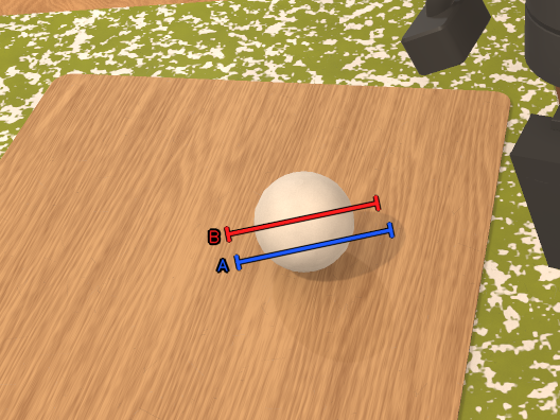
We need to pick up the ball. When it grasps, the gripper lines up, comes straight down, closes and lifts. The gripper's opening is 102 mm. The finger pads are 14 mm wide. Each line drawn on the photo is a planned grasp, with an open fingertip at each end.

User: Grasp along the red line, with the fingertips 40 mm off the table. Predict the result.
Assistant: It's held firmly, and lifts cleanly.
